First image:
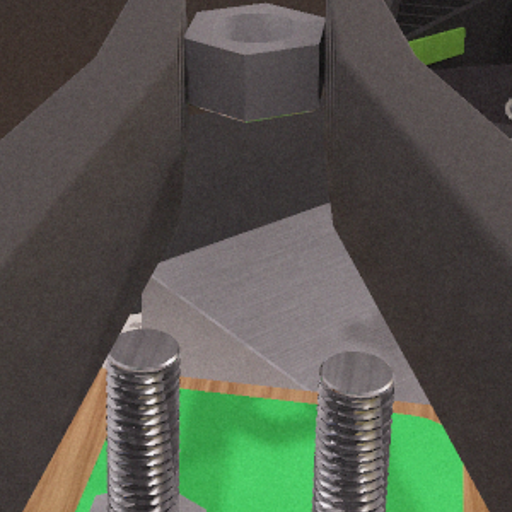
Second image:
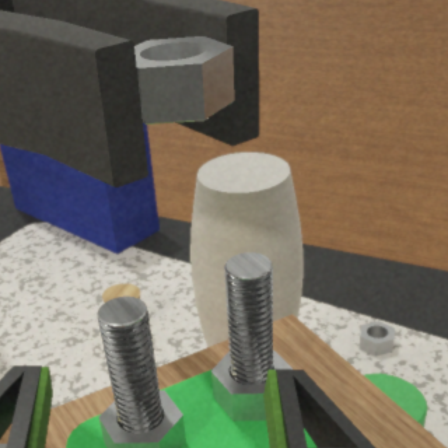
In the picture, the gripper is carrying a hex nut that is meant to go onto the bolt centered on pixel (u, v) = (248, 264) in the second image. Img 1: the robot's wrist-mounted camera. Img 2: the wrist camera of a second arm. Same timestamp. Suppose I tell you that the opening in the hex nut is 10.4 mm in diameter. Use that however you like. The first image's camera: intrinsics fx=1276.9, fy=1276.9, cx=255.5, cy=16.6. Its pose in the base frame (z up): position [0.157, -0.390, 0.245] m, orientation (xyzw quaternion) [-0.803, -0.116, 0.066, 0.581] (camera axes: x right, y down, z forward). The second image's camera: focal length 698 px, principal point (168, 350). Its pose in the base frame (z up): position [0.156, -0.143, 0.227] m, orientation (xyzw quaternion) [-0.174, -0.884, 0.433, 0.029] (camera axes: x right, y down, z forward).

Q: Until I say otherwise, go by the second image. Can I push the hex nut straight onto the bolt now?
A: No. Shift the hex nut 11.0 mm right and 8.3 mm away from the camera. Then slide it straight on.
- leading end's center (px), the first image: (256, 93)
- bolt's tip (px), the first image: (143, 347)
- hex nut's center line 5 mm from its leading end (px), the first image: (256, 54)
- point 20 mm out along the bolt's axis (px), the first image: (143, 209)
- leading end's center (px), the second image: (177, 106)
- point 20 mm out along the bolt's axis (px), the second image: (245, 171)
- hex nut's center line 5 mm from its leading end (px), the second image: (174, 74)
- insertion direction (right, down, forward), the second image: [0.10, 0.78, 0.62]
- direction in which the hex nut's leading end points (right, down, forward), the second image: [0.09, 0.80, 0.60]
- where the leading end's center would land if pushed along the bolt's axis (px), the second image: (194, 290)
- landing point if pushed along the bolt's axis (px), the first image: (248, 349)
